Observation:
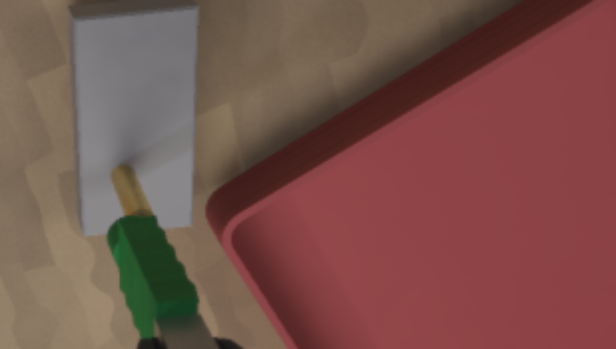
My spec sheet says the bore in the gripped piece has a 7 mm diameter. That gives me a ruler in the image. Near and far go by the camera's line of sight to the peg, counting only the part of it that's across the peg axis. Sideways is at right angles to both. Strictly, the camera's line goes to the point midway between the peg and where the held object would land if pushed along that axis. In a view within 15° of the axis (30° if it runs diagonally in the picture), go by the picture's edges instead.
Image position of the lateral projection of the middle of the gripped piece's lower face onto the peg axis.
[145, 230]
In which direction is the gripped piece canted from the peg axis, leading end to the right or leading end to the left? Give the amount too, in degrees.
2° left
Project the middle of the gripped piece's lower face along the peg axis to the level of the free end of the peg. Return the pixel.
[126, 227]
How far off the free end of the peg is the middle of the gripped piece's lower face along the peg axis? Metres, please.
0.004 m
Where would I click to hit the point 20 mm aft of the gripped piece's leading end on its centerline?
[147, 275]
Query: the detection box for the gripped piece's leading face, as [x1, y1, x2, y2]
[106, 214, 151, 255]
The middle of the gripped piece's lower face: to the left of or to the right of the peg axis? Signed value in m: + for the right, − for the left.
-0.004
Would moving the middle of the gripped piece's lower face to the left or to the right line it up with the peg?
Right
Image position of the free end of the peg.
[142, 222]
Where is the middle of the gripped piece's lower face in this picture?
[129, 235]
